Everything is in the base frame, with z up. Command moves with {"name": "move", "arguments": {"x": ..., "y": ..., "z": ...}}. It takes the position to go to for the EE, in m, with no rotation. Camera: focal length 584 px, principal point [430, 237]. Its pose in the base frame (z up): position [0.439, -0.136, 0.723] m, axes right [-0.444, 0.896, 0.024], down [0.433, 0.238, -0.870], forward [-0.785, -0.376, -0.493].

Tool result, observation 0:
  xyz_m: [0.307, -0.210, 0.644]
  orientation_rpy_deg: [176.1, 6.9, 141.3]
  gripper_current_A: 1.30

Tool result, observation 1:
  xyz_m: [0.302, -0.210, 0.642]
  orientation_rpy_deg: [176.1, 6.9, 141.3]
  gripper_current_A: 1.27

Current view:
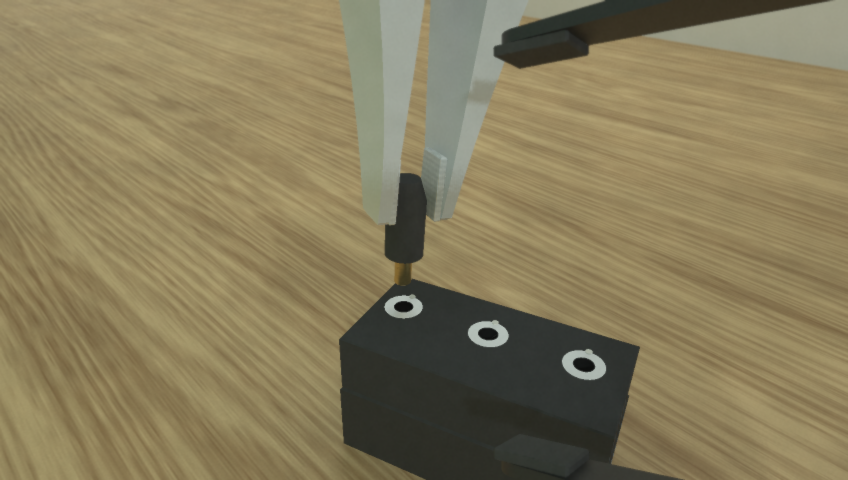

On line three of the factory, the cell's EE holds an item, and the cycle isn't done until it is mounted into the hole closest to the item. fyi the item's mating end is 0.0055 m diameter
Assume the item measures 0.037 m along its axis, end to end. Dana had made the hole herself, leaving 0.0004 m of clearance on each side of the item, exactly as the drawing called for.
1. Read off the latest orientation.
[176.1, 6.9, 141.3]

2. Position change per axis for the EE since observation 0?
[-0.005, 0.000, -0.002]

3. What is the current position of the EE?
[0.302, -0.210, 0.642]
